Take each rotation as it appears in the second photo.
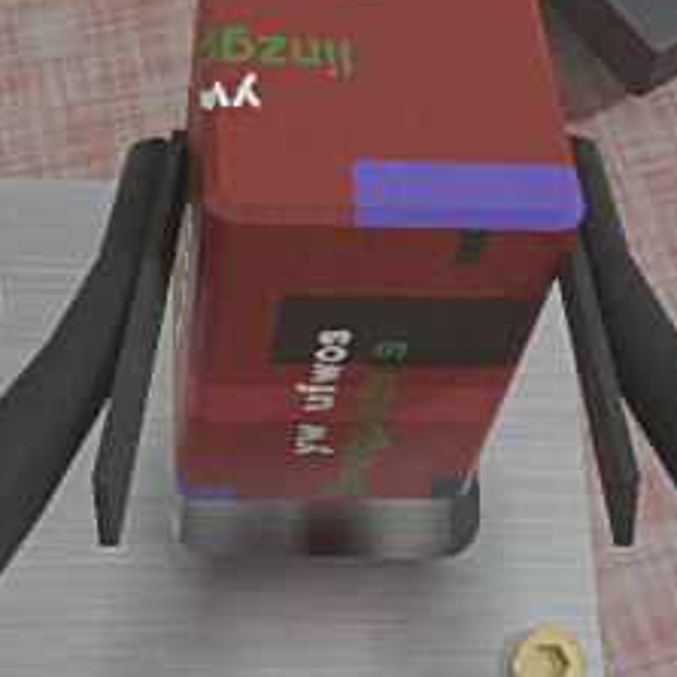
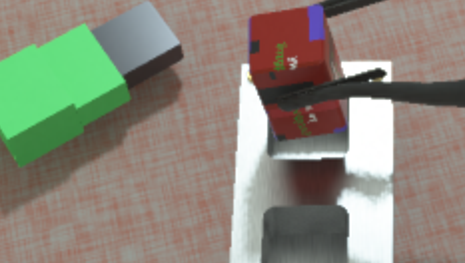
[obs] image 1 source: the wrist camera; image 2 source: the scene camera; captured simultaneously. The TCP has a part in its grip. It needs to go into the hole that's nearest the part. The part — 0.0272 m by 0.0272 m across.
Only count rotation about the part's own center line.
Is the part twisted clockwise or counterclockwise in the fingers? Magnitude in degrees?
4.6° counterclockwise
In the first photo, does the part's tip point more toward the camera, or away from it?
Away
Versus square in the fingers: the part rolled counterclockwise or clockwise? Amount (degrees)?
4.6° counterclockwise
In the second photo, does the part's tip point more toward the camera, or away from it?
Away
